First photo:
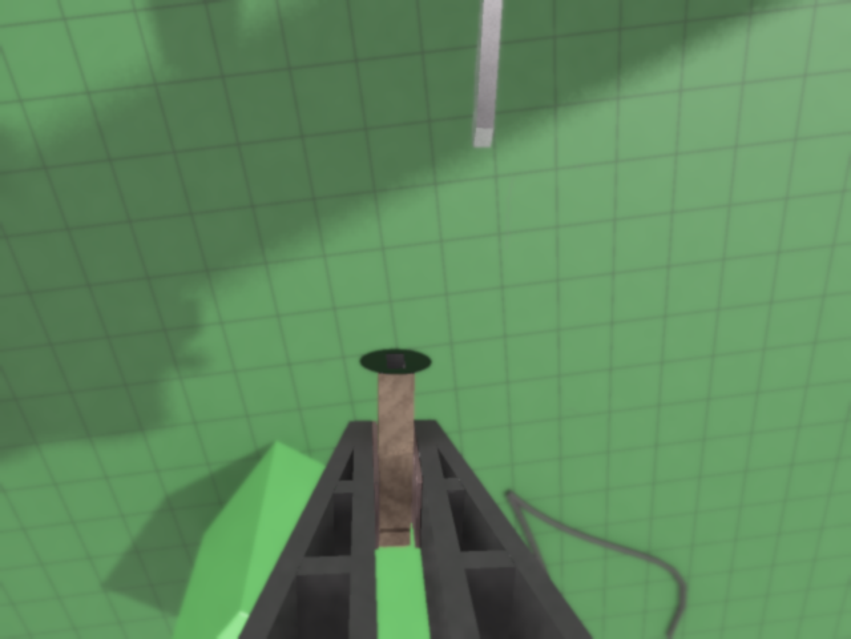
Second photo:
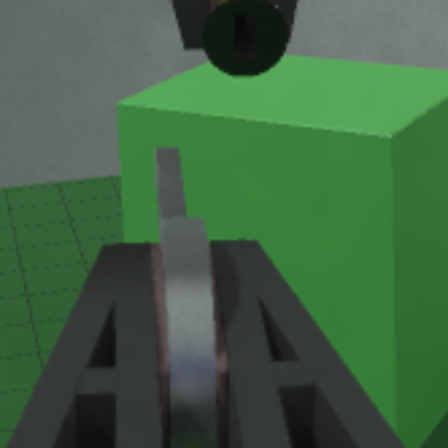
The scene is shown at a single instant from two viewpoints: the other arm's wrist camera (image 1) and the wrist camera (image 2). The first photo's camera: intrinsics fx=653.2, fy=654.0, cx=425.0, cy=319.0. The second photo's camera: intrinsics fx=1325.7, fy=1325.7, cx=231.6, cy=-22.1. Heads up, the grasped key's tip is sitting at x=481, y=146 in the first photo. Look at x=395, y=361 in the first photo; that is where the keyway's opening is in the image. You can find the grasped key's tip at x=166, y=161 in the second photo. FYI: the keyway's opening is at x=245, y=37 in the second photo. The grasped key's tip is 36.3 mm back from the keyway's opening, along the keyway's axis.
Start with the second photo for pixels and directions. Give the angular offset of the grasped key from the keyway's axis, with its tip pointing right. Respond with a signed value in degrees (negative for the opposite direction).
0
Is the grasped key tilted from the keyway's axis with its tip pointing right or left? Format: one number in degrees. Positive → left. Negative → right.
0
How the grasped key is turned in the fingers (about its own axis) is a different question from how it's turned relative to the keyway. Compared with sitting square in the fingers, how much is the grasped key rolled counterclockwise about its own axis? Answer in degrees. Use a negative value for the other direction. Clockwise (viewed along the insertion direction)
0
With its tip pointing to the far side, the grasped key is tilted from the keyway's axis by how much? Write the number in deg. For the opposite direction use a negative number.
1
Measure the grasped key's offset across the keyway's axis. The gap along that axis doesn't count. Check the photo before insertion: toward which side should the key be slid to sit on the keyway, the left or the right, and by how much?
The right, 13 mm
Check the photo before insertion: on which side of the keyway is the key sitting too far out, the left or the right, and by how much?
The left, 13 mm
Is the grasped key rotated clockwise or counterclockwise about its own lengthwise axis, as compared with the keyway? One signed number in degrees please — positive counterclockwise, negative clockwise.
-3
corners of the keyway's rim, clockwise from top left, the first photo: x=386, y=353, x=403, y=353, x=405, y=368, x=387, y=368
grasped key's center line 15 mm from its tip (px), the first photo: x=487, y=45
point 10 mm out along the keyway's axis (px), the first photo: x=396, y=305
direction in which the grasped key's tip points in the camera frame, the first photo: [-0.04, 0.95, 0.32]
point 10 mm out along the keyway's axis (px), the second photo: x=252, y=63
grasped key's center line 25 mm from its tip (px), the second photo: x=176, y=267
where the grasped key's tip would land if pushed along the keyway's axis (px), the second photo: x=154, y=48
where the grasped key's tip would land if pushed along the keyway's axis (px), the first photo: x=470, y=358
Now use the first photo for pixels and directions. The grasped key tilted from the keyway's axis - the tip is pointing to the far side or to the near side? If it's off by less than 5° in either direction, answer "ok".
ok
